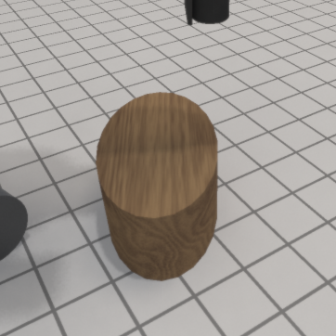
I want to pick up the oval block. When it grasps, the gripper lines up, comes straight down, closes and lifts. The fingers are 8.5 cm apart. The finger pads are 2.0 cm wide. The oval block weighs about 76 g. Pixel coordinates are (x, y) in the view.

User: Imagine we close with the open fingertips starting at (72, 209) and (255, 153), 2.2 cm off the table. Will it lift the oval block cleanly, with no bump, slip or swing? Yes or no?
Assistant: Yes
